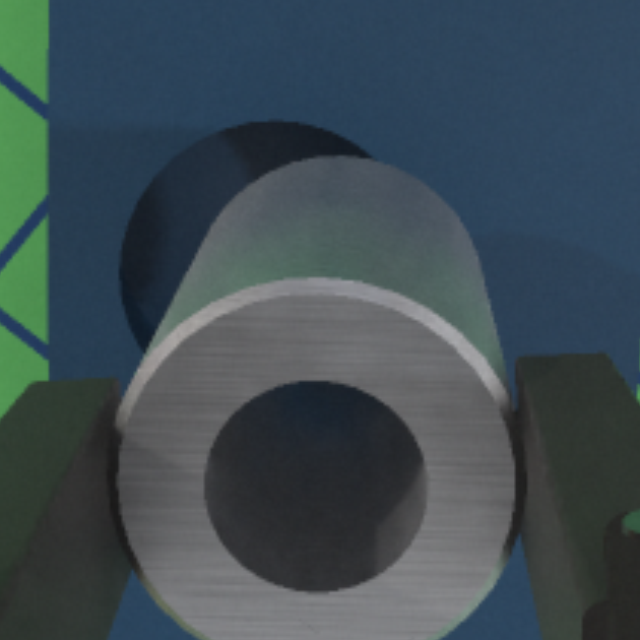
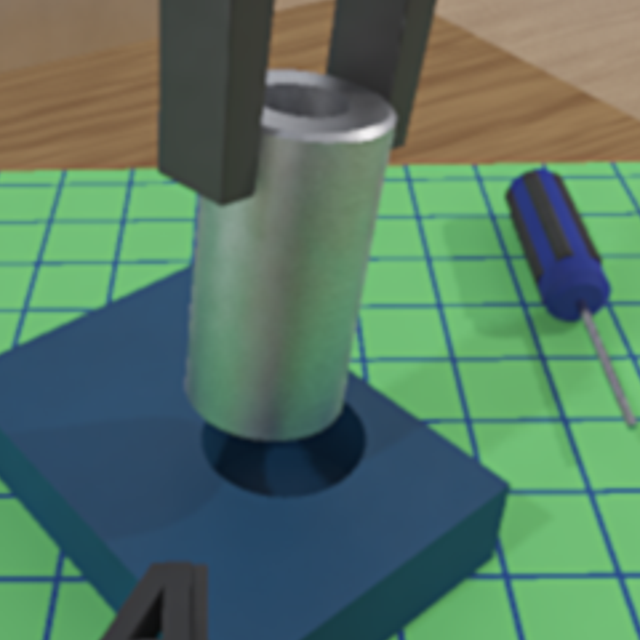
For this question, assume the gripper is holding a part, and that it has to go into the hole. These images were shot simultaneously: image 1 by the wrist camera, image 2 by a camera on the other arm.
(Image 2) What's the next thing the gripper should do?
Tilt the part's tail end 6 degrees left and 6 degrees closer to the camera, pivoting on its leading end. Move the part 4 mm right and 4 mm farther from the camera. Then slide it straight in.
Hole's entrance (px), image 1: (271, 272)
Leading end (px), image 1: (337, 301)
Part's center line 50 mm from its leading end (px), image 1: (321, 433)
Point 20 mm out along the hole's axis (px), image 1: (286, 308)
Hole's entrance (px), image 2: (283, 436)
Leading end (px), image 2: (264, 390)
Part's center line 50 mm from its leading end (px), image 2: (292, 175)
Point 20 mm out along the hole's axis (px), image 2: (284, 370)
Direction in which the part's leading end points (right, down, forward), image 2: [-0.09, 0.82, 0.57]
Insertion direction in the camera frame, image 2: [0.02, 0.76, 0.65]
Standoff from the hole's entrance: 18 mm
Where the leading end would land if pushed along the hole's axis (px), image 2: (264, 449)
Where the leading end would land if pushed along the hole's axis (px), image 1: (319, 269)
